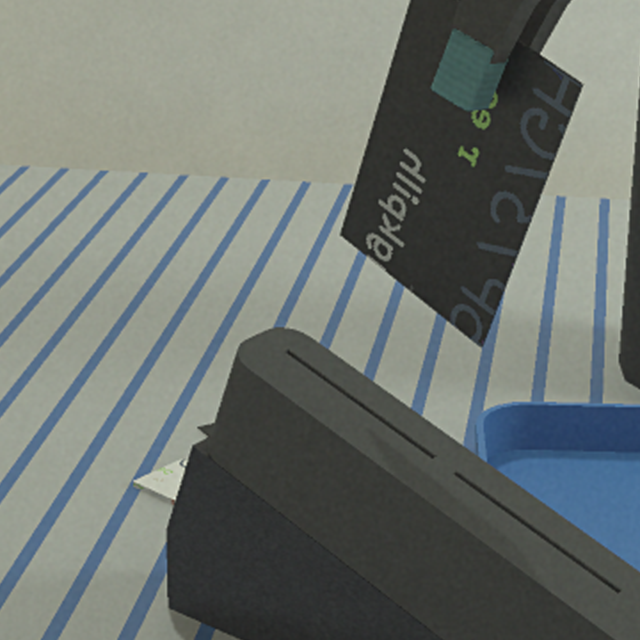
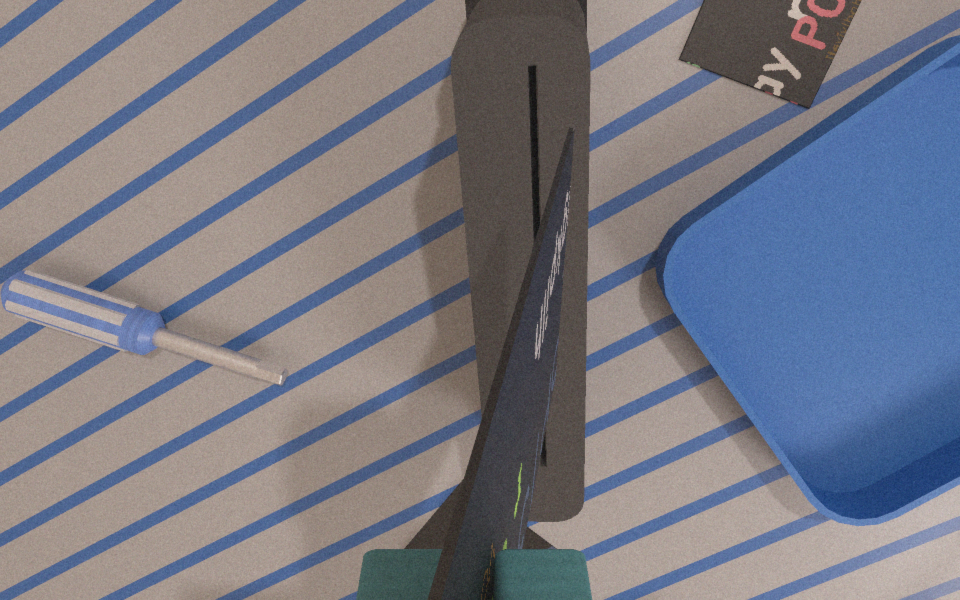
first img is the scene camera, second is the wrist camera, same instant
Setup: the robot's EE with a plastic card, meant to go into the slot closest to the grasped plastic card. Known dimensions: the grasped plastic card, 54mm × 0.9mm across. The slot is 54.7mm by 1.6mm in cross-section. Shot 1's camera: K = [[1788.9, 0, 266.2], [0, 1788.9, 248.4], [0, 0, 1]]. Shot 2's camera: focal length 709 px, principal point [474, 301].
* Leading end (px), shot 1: [409, 290]
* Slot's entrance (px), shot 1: [358, 402]
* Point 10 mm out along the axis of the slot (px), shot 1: [368, 374]
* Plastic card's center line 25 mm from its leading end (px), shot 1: [433, 219]
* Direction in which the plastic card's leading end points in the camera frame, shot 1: [-0.21, 0.76, 0.61]
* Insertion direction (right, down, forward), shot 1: [-0.26, 0.82, 0.51]
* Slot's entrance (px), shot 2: [535, 187]
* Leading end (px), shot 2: [561, 266]
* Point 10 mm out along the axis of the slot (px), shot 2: [534, 206]
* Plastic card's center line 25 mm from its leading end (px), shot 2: [542, 350]
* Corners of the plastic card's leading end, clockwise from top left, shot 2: [568, 134], [574, 135], [556, 372], [551, 371]
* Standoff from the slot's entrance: 37 mm
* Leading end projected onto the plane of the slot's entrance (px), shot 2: [561, 185]
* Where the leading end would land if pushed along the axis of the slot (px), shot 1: [370, 395]
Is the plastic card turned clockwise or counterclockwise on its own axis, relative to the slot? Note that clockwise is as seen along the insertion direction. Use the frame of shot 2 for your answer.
Clockwise
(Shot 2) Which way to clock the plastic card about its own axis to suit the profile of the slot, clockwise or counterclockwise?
Counterclockwise
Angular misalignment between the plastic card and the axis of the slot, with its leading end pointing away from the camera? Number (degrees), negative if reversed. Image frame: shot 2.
-2
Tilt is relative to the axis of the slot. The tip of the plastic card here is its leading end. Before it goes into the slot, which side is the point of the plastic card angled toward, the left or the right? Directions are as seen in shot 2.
It's angled toward the right.
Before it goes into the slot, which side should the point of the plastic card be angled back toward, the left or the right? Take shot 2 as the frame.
It should be angled back toward the left.
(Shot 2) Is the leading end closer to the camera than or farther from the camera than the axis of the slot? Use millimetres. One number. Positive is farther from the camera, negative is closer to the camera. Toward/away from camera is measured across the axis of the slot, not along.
-1
